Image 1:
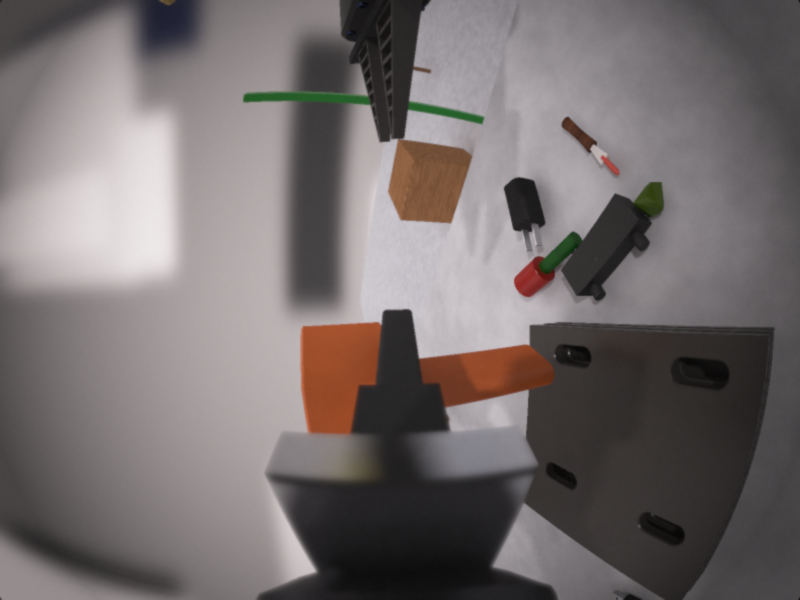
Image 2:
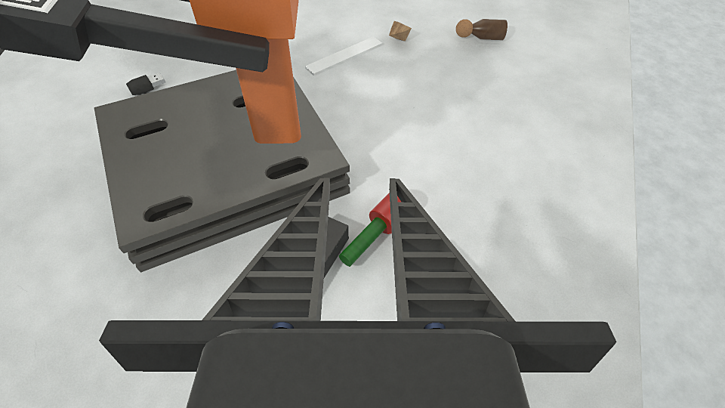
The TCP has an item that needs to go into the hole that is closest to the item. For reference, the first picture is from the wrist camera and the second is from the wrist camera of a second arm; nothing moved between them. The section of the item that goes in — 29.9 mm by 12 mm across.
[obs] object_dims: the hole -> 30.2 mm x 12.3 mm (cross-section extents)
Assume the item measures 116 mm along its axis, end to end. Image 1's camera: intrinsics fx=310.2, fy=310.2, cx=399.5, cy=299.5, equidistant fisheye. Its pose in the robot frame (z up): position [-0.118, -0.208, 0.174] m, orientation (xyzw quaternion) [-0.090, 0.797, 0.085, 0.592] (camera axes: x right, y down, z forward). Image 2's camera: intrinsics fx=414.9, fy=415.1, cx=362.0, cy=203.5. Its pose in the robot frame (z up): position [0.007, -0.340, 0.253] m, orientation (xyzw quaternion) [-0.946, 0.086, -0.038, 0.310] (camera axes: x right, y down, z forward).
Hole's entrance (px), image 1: [571, 355]
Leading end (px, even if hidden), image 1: [538, 363]
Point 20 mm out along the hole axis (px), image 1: [548, 360]
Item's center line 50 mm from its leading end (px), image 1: [455, 378]
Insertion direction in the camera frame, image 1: [0.96, -0.03, 0.29]
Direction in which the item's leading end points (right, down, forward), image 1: [0.96, -0.04, 0.28]
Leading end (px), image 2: [277, 138]
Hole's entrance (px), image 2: [287, 167]
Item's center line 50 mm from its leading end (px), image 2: [264, 70]
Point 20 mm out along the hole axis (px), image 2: [283, 147]
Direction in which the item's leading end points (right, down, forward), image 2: [-0.02, 0.61, 0.80]
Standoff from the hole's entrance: 30 mm
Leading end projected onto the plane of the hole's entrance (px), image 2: [284, 168]
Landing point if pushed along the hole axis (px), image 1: [574, 356]
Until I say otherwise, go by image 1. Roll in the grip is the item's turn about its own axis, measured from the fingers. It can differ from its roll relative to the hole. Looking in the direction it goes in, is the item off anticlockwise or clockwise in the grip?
clockwise
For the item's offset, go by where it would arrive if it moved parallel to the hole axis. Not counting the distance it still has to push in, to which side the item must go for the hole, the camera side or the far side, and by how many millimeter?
To the far side, 2 mm.
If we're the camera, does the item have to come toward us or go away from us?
away from us
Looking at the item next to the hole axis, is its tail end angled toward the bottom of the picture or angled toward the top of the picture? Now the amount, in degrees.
Down, 0.8 degrees
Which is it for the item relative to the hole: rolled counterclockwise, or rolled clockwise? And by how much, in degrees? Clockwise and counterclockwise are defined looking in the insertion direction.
Clockwise, 24.4 degrees
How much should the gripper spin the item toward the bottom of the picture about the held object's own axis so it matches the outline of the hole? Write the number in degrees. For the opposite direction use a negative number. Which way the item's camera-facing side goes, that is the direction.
-24.4
